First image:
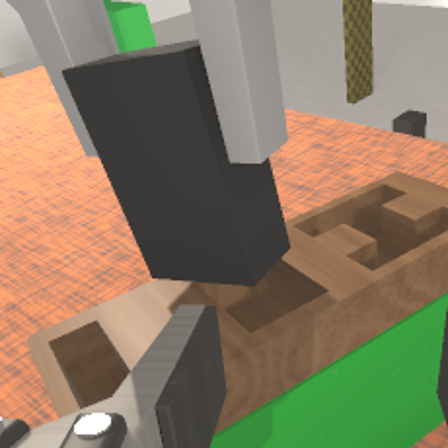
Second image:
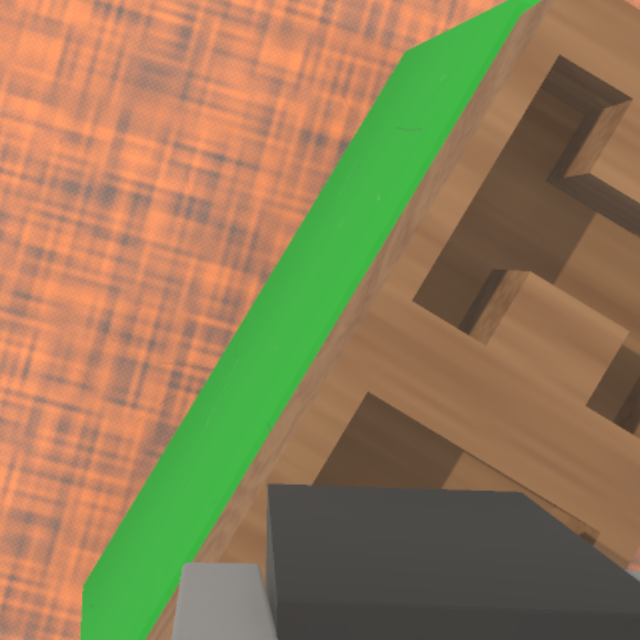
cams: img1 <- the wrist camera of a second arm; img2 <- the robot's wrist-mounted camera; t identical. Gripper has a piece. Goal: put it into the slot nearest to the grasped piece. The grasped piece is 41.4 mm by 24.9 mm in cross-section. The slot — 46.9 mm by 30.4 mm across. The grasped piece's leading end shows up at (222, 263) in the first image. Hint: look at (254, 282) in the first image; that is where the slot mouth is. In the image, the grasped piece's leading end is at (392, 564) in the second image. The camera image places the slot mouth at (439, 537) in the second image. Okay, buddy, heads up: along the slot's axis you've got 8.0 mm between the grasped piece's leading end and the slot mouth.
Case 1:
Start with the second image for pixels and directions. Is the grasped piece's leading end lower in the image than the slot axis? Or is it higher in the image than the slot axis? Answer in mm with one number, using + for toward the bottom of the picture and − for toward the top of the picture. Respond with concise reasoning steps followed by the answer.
Tip at (392, 564), slot at (439, 537)
Gap along the axis ≈ 8.0 mm
Pushed straight in, it lands at (382, 550)
Its miss has a component of 12.1 px toward the bottom of the picture
Scale that way ≈ 5.84 px/mm
Offset = 12.1 / 5.84 = 2.1 mm
Answer: 2.1
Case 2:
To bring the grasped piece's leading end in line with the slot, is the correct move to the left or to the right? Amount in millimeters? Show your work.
Tip at (392, 564), slot at (439, 537)
Gap along the axis ≈ 8.0 mm
Pushed straight in, it lands at (382, 550)
Its miss has a component of 56.2 px to the left
Scale that way ≈ 5.81 px/mm
Offset = 56.2 / 5.81 = 9.7 mm
Answer: right, 9.7 mm
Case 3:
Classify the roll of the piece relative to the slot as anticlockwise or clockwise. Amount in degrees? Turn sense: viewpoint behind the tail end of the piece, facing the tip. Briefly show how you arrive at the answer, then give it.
Across its tip, its midline runs from (266, 559) to (520, 568)
Matched to the slot, that would run from (284, 496) to (503, 633)
So it's rolled about 30° anticlockwise
Answer: anticlockwise, 30°
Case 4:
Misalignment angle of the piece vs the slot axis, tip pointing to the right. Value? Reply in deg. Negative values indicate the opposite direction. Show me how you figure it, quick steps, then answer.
Tip at (392, 564)
30 mm back along its center line: (422, 622)
If it were straight, that would be at (438, 631)
The difference has a component of 15.4 px to the left
At about 7.37 px/mm, that's 15.4 / 7.37 = 2.1 mm
Its tail end leans asin(2.1 / 30) = 4° that way, so its tip points to the right
Answer: 4
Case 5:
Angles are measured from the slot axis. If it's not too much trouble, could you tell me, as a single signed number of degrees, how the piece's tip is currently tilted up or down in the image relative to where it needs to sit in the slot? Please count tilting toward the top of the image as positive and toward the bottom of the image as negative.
-2°
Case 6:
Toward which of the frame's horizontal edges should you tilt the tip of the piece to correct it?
Toward the top edge
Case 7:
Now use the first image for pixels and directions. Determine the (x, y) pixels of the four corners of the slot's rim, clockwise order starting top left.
(187, 275), (257, 243), (329, 290), (250, 333)
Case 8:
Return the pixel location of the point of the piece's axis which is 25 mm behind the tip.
(198, 193)
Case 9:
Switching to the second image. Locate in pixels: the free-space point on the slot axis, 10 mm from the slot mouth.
(454, 555)
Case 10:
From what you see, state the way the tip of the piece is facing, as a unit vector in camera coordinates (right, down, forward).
[0.07, 0.06, 1.00]
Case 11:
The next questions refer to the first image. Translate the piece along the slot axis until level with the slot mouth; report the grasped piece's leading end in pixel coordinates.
(227, 283)
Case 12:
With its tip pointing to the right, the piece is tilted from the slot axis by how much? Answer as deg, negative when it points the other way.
2
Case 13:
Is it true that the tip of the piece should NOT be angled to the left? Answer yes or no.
no
